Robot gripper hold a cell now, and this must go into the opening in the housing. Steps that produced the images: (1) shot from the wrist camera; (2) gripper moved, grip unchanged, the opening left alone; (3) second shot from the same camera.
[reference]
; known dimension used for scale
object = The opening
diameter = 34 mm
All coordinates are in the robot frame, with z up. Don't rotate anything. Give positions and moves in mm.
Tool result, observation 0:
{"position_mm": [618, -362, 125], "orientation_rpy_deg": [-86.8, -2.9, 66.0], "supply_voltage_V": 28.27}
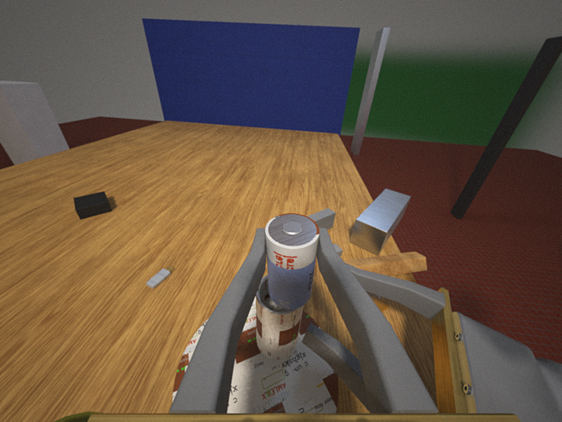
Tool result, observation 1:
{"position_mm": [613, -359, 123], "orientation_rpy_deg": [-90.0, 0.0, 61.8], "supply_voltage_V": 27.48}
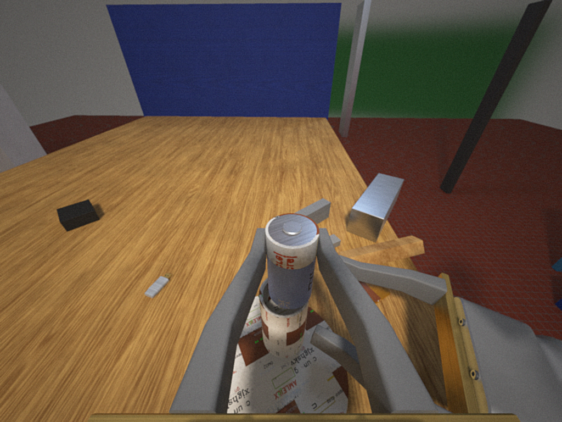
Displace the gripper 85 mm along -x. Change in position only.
[-85, 0, 0]
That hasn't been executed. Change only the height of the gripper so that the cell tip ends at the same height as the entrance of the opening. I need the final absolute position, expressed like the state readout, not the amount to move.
[613, -359, 118]
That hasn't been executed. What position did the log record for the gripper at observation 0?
[618, -362, 125]
